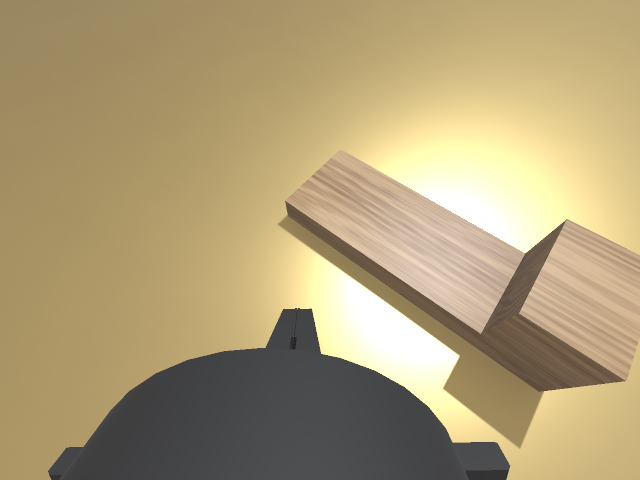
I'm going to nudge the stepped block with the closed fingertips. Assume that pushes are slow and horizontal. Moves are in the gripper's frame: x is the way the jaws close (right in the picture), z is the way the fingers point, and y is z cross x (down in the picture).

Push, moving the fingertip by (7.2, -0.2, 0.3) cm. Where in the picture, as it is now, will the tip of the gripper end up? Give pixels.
(480, 307)

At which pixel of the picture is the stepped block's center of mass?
(459, 263)

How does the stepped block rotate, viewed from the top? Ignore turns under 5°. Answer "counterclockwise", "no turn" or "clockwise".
counterclockwise

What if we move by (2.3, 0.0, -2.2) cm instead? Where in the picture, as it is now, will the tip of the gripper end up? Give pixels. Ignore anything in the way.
(363, 356)
